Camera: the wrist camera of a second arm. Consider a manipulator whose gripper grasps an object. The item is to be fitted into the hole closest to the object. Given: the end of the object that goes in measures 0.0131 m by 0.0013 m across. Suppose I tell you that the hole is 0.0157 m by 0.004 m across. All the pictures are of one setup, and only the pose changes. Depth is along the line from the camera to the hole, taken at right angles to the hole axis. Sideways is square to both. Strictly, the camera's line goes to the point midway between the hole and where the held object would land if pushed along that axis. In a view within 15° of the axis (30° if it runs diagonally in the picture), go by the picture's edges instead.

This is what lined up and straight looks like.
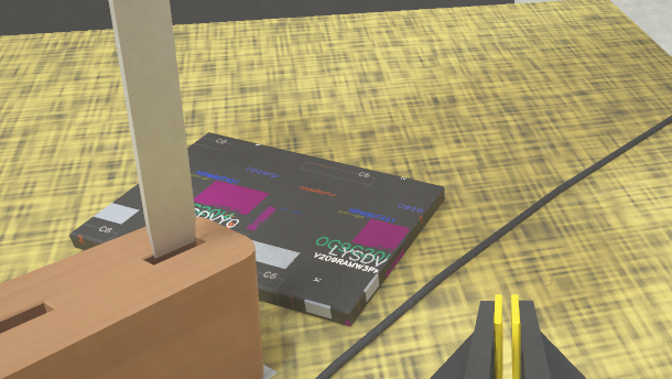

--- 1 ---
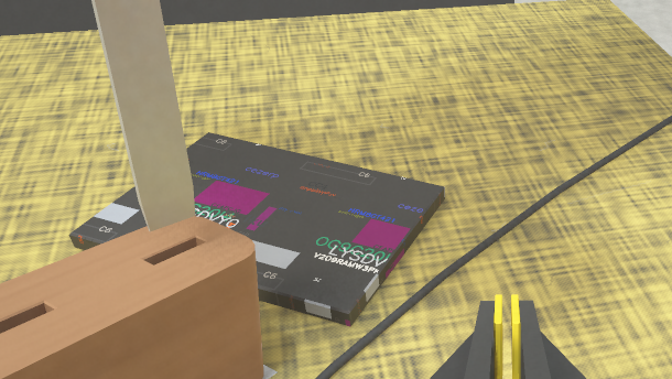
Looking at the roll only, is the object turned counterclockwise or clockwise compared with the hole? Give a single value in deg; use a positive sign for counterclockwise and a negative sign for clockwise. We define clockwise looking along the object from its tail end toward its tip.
-9
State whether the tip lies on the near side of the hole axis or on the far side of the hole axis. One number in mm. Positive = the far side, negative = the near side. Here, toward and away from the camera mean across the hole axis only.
-2.2
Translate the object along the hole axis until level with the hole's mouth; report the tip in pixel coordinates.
[176, 253]

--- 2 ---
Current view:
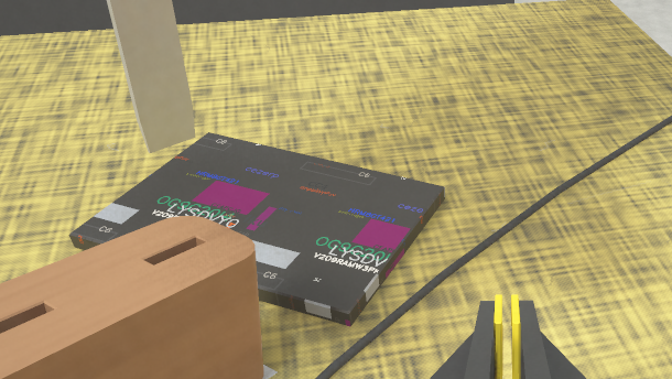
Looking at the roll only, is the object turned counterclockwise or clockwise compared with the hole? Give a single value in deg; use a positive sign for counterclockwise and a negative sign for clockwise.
-6
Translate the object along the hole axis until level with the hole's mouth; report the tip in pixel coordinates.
[186, 249]

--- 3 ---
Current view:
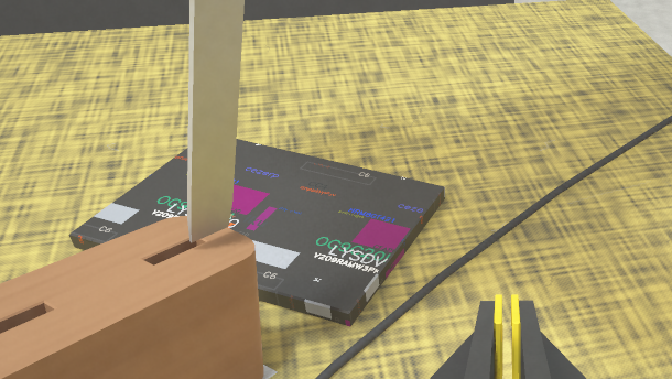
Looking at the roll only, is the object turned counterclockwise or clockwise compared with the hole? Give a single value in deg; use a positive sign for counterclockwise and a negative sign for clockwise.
0
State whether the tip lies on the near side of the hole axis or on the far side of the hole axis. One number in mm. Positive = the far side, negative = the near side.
2.5
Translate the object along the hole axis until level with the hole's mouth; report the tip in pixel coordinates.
[210, 241]

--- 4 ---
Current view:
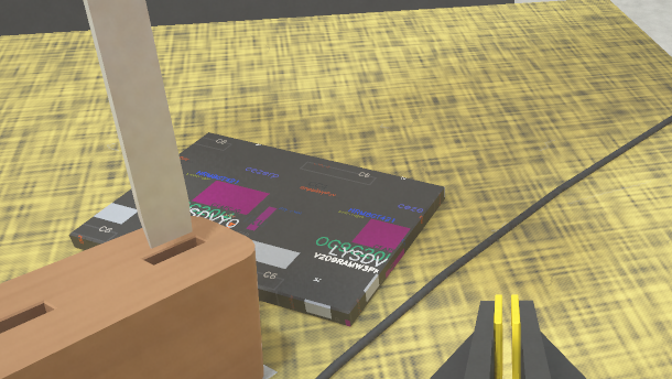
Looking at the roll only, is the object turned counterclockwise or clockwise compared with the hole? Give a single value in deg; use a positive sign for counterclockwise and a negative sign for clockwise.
0
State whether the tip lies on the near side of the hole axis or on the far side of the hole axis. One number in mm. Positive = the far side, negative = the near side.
-2.7
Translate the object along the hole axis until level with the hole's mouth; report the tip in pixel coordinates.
[174, 255]
